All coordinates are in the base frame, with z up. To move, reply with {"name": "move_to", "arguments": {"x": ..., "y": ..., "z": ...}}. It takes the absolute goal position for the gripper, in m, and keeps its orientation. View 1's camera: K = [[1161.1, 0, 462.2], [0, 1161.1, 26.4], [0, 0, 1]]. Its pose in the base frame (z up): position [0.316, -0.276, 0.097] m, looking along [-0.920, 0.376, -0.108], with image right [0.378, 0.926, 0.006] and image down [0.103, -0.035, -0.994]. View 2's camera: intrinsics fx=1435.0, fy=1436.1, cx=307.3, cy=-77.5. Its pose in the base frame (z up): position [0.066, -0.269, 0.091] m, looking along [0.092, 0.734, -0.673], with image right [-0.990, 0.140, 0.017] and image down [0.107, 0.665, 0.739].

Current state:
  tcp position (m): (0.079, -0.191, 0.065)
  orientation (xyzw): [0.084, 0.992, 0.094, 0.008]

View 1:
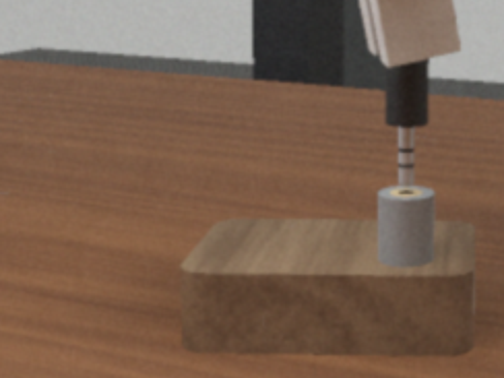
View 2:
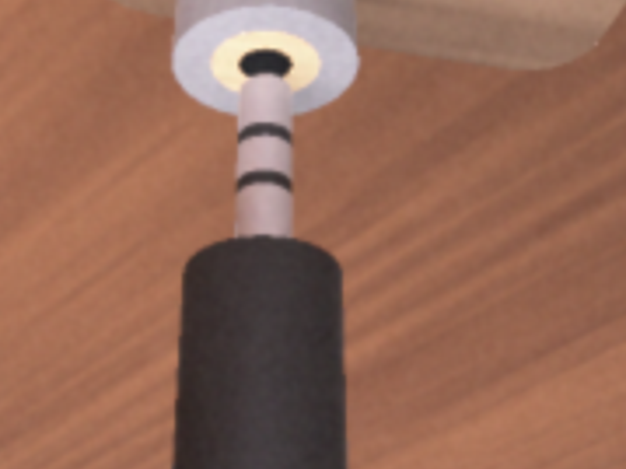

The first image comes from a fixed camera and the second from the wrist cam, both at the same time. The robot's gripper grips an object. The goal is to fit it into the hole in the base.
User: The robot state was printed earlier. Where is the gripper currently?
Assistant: (0.079, -0.191, 0.065)
